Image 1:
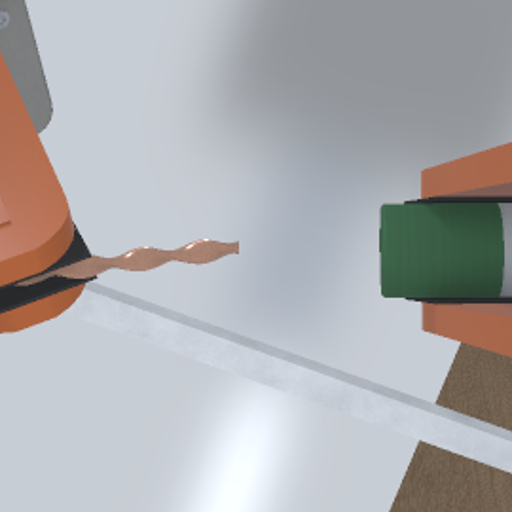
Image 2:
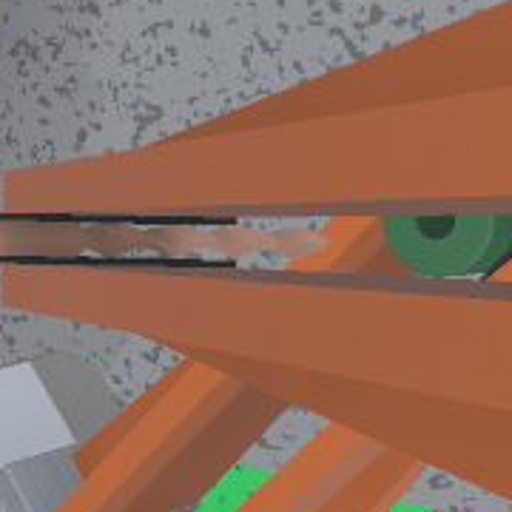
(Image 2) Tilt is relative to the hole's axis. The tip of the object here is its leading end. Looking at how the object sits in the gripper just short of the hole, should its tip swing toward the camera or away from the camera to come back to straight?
Its tip should swing 6° away from the camera.
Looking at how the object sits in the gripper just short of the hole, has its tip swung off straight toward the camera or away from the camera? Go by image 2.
Its tip has swung 6° toward the camera.
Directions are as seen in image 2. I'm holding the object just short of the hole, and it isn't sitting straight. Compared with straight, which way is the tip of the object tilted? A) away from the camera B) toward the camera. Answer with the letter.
B
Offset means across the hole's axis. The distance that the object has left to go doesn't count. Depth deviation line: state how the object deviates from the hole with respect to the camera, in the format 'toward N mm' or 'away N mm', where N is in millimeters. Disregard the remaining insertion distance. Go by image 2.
away 1.7 mm
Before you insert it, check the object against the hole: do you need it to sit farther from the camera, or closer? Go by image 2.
Closer
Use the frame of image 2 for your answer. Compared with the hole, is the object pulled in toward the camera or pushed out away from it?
Pushed out
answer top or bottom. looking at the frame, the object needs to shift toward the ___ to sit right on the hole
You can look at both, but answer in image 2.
top
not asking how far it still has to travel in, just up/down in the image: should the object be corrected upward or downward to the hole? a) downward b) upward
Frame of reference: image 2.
b
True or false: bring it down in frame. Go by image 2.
False
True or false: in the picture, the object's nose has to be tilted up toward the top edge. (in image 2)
True
